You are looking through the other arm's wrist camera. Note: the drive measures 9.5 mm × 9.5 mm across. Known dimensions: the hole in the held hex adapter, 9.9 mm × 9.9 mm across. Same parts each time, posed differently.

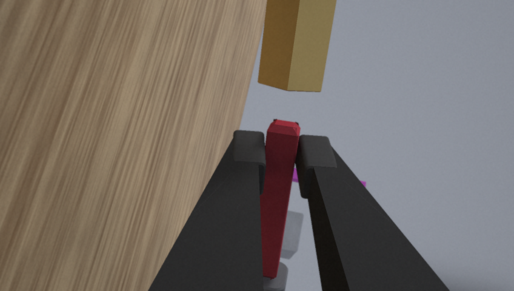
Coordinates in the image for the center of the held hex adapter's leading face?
(290, 84)
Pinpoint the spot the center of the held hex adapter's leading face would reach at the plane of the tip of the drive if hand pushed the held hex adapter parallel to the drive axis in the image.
(285, 123)

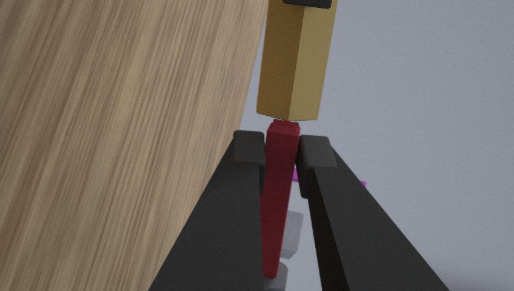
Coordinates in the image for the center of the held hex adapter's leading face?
(285, 112)
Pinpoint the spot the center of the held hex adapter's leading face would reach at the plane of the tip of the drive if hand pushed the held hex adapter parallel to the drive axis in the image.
(284, 121)

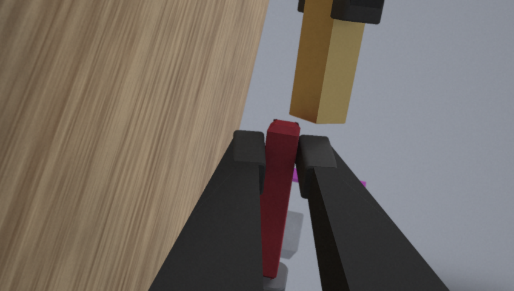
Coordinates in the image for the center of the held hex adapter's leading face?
(317, 114)
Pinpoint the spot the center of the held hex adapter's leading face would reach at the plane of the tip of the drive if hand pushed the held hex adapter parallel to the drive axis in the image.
(317, 116)

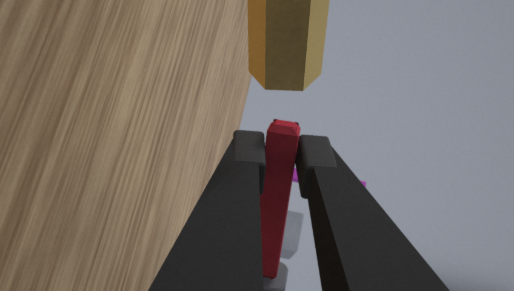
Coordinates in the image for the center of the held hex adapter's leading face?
(284, 73)
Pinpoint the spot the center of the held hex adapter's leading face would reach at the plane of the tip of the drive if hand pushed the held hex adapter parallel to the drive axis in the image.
(277, 122)

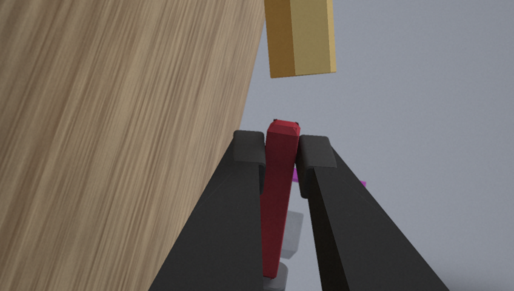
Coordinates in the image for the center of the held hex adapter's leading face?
(303, 75)
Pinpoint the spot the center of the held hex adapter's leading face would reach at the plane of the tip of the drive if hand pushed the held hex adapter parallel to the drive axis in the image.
(297, 120)
